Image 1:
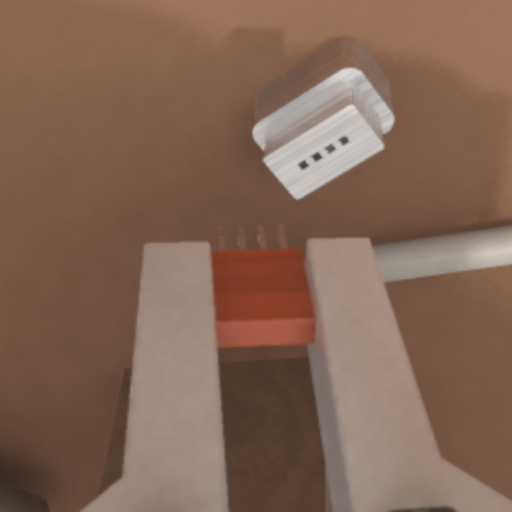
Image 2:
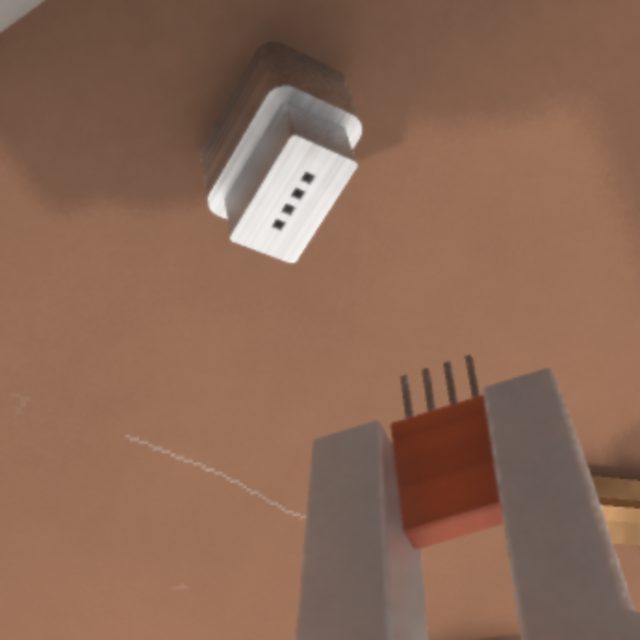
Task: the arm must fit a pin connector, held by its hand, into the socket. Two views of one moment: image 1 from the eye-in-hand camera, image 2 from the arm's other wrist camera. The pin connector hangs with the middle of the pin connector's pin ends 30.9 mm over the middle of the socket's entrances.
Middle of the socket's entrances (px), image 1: [323, 153]
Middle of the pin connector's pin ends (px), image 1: [250, 229]
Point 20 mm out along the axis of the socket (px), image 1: [324, 226]
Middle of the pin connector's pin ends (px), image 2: [436, 367]
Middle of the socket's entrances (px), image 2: [293, 201]
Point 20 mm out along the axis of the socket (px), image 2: [316, 300]
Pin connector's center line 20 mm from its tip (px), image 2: [459, 509]
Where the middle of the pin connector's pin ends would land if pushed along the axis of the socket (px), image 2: [385, 211]
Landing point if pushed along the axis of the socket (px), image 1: [259, 112]
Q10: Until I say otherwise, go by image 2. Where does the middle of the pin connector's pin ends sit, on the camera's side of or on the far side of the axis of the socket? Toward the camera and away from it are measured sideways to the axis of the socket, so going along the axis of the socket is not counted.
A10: Far side
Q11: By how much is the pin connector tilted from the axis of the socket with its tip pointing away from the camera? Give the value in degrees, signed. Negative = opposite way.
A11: -3.8
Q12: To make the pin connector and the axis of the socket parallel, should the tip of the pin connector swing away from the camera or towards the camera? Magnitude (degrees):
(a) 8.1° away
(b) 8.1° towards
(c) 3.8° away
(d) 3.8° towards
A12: c
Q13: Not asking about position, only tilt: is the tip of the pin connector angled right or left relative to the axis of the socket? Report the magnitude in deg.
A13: Right, 6.3°
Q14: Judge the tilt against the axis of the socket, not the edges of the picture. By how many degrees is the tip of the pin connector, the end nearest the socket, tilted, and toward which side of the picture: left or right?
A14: 6.3° to the right
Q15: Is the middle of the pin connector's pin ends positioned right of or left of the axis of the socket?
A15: Right
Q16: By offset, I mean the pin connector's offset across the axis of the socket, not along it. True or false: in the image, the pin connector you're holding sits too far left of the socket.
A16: False
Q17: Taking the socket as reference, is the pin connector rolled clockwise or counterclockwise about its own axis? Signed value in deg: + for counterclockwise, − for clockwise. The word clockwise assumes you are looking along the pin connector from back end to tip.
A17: -37.9
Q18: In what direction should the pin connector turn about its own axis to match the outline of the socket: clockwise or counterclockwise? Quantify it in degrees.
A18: Counterclockwise, 37.9°
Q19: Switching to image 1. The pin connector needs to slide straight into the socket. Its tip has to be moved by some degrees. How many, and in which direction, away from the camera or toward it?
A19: 2.6 degrees, toward the camera.
